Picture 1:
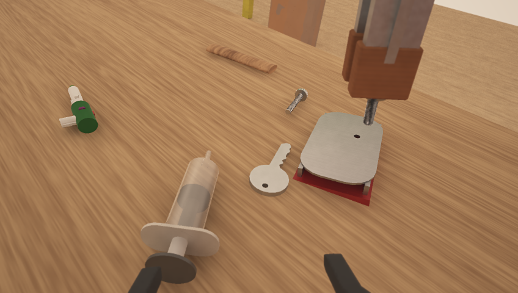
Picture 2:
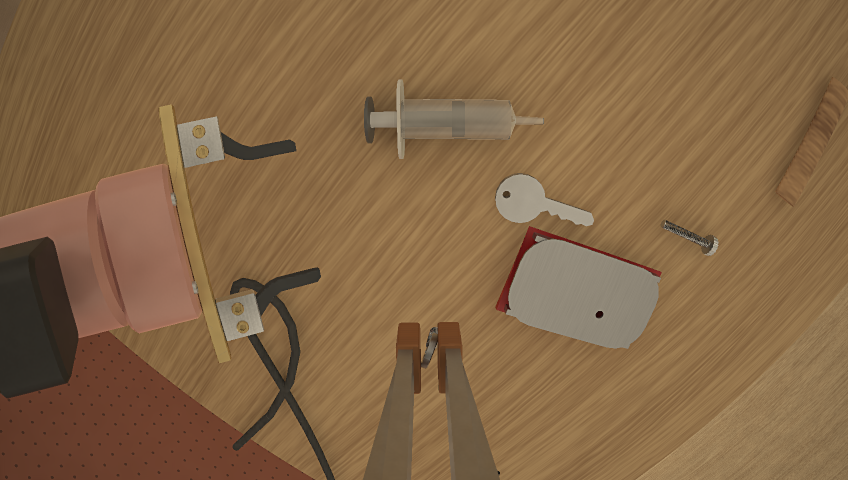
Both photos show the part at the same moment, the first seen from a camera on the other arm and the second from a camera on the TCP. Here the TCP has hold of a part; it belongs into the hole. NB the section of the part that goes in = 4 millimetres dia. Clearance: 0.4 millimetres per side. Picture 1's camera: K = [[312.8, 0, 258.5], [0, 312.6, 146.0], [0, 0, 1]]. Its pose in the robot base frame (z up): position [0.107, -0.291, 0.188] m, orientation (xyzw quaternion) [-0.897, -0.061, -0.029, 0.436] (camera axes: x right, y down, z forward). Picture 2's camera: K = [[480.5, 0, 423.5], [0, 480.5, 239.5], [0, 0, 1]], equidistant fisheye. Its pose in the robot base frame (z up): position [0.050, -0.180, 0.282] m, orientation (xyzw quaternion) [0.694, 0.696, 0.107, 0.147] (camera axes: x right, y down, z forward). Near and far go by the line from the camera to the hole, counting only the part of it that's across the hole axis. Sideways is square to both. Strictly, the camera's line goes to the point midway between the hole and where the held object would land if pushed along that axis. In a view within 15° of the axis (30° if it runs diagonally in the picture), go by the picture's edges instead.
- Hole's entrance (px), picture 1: (357, 136)
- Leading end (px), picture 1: (367, 122)
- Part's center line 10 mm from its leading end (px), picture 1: (372, 101)
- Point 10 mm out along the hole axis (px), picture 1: (359, 125)
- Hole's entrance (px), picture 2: (599, 314)
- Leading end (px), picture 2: (435, 331)
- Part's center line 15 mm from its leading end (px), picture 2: (430, 347)
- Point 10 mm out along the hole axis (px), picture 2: (605, 322)
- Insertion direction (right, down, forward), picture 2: [0.02, -0.26, 0.97]
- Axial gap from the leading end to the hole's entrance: 67 mm
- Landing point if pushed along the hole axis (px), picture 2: (435, 274)
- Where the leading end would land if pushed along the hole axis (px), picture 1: (340, 232)
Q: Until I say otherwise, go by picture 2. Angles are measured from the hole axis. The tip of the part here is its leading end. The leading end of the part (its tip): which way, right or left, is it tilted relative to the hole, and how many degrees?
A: Right, 4°
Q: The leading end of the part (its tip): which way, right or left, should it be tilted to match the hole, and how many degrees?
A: Left, 4°
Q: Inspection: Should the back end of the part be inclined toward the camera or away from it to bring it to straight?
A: The back end should be inclined 5° away from the camera.
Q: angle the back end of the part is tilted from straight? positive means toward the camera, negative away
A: +5°
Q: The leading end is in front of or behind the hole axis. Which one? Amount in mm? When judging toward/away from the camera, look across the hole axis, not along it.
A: In front, 61 mm
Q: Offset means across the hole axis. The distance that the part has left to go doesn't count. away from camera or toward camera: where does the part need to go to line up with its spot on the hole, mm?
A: away from camera, 61 mm
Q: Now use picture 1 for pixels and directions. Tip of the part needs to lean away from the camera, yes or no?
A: No
